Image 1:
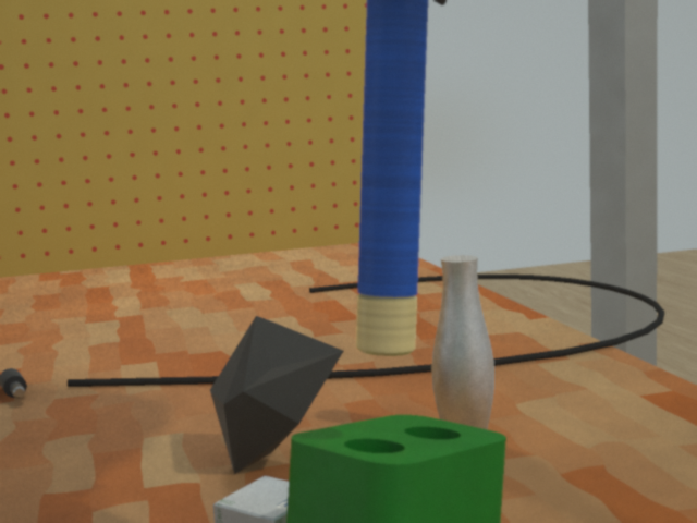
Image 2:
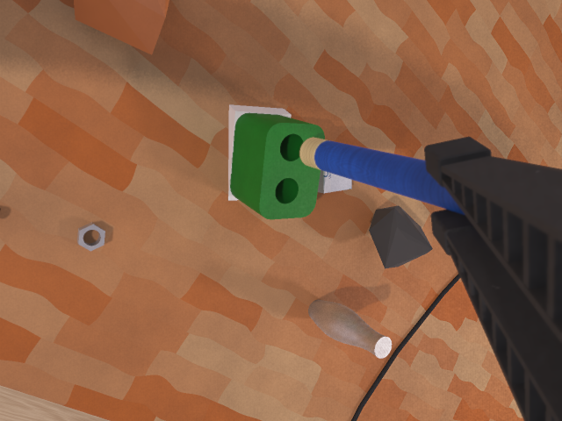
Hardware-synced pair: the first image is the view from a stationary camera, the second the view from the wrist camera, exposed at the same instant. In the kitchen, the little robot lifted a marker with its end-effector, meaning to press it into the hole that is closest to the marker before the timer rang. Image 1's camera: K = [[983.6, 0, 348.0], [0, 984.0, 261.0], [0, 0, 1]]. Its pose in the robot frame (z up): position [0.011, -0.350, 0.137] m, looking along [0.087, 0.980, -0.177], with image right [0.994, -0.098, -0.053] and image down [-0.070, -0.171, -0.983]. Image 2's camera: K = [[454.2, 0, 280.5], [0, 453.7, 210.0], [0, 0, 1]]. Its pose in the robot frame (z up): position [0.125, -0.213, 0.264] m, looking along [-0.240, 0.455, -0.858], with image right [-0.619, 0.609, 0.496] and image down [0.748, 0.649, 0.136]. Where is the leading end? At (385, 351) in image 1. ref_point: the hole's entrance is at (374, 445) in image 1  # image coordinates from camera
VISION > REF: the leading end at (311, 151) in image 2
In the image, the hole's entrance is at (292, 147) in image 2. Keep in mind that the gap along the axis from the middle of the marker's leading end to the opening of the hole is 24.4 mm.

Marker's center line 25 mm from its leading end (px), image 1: (388, 248)
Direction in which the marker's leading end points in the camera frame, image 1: [-0.03, 0.99, 0.10]
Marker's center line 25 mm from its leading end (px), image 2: (340, 159)
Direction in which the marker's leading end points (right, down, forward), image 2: [-0.48, -0.25, 0.84]
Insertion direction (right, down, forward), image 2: [-0.48, -0.30, 0.82]
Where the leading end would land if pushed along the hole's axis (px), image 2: (287, 142)
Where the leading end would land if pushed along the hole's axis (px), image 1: (379, 450)
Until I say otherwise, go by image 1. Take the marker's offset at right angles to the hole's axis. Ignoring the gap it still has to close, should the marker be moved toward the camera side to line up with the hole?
No
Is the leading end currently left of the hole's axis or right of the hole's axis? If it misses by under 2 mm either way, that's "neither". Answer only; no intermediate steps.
neither
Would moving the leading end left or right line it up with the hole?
Left
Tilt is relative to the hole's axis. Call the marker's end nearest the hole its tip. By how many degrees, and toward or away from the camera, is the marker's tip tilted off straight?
3 degrees, away from the camera.
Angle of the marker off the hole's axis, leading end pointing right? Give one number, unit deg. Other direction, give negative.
+1
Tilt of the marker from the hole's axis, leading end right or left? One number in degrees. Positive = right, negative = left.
+1
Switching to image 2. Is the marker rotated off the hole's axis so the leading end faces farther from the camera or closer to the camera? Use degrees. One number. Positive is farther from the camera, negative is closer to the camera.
+2
